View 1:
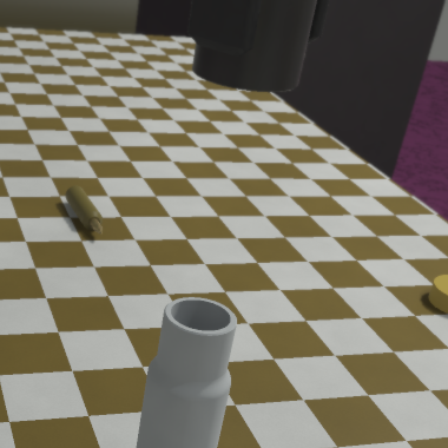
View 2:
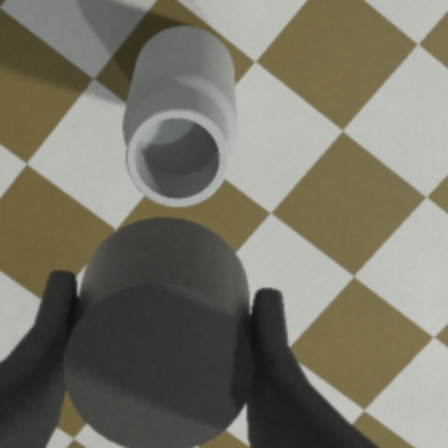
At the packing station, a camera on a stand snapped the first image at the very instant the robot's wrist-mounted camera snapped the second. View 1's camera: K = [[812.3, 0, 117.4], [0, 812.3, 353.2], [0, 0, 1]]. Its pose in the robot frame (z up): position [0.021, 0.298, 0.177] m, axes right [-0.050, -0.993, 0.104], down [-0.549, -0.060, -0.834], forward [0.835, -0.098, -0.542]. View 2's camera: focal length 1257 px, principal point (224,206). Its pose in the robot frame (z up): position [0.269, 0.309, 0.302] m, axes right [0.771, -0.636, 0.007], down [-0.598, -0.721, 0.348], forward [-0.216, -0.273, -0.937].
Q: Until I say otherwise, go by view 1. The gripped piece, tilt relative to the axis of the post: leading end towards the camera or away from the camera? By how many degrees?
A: 0.0°

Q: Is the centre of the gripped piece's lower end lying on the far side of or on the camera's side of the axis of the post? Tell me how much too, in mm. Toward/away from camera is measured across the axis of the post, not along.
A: 0.0 mm
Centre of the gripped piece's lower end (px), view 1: (244,76)
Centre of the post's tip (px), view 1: (200,314)
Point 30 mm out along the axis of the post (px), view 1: (219,214)
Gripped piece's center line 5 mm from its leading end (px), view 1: (248,54)
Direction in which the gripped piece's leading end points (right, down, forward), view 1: [-0.10, 0.83, 0.54]
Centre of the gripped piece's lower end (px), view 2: (165,294)
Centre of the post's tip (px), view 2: (177,158)
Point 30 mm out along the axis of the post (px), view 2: (172,212)
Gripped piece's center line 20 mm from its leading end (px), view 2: (159,356)
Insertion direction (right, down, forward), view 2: [-0.01, -0.35, 0.94]
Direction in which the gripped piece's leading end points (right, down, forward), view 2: [-0.01, -0.35, 0.94]
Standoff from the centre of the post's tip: 64.9 mm
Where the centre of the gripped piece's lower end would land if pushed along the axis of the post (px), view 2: (177,158)
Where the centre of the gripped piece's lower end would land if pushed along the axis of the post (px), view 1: (200,314)
